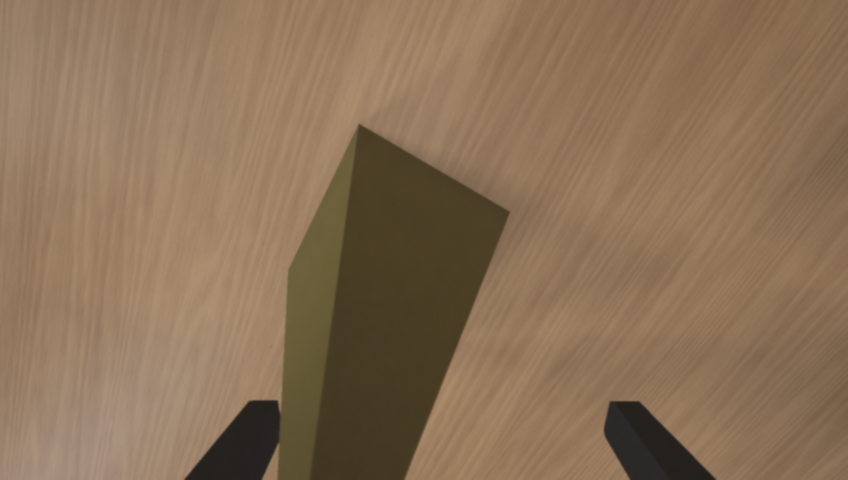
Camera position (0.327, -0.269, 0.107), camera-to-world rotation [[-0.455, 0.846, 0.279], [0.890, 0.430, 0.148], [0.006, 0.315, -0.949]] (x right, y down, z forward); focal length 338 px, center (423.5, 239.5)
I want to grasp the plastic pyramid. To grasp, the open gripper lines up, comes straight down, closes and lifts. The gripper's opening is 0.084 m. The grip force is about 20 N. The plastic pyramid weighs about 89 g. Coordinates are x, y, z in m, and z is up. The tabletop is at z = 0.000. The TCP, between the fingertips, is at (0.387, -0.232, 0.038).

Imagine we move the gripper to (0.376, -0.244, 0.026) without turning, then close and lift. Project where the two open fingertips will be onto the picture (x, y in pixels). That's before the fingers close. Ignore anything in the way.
(269, 336) and (573, 337)

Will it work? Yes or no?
No

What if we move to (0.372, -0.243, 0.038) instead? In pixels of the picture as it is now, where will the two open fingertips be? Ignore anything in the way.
(259, 354) and (609, 355)

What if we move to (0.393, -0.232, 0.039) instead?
(271, 432) and (594, 433)
